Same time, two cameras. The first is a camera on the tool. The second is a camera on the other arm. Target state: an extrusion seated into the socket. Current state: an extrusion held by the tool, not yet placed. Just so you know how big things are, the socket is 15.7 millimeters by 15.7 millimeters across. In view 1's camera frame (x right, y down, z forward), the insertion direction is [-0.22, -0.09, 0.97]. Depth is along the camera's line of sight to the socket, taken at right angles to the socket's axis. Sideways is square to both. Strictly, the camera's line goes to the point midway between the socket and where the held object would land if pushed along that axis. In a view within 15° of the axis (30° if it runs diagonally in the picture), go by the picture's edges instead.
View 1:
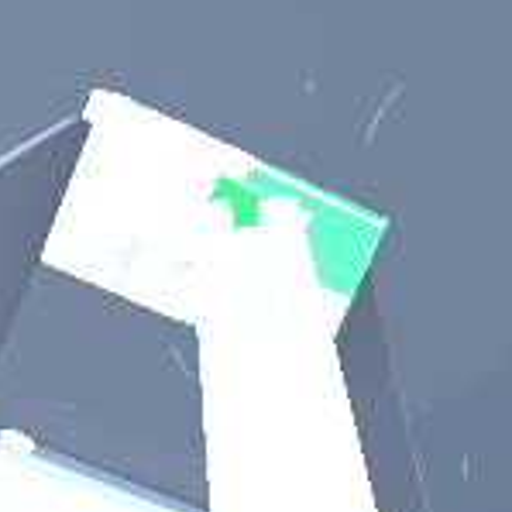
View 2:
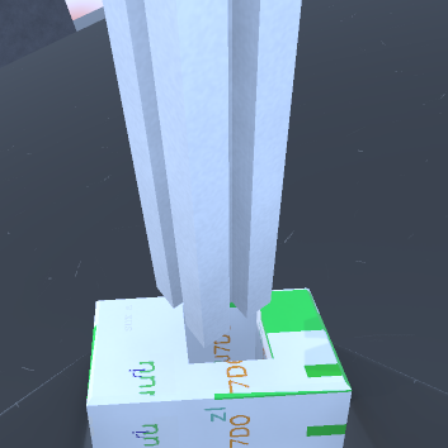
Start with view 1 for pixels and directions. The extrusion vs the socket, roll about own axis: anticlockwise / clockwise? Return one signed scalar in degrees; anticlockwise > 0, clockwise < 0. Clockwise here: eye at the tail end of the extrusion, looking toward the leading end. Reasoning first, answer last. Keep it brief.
Across its leading end, its midline runs from [193, 251] to [298, 245]
Matched to the socket, that would run from [199, 227] to [291, 270]
So it's rolled about 30° anticlockwise
Answer: 30

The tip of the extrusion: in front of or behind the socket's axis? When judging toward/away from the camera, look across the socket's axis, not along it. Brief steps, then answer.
View 1: leading end at [245, 248], socket at [245, 240]
View 2: leading end at [212, 294], socket at [225, 330]
Let g be the gap along the axis, d the offset away from view 1's camera, and s the offset downward in view 1
s ≈ 1.0 mm
In view 1 it looks 0.6 mm out along the axis: 0.3 g + 0.95 d - 0.01 s = 0.6
In view 2 it looks 6.3 mm out along the axis: 0.72 g + 0.08 d - 0.69 s = 6.3
Solving: g = 10.0 mm, d = -2.5 mm
Answer: In front

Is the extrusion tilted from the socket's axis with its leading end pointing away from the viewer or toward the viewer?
Away

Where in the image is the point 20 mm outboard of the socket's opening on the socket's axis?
[284, 259]

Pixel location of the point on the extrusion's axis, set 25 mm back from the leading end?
[258, 329]

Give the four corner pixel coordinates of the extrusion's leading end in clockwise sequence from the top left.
[190, 203], [296, 197], [299, 293], [195, 298]

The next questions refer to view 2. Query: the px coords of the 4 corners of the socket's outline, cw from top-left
[182, 305], [257, 300], [274, 358], [188, 363]

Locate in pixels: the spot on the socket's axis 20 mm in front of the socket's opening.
[226, 247]

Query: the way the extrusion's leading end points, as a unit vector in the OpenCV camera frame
[0.10, 0.68, 0.73]

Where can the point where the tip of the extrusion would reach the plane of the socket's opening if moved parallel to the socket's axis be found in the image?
[212, 334]

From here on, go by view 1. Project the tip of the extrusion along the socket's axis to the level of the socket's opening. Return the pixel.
[227, 239]

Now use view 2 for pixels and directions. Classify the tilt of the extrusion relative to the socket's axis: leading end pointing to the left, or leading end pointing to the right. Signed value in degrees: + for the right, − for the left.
1

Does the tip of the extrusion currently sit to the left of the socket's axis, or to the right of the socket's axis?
Left

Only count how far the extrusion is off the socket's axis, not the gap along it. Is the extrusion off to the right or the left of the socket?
It's off to the left.
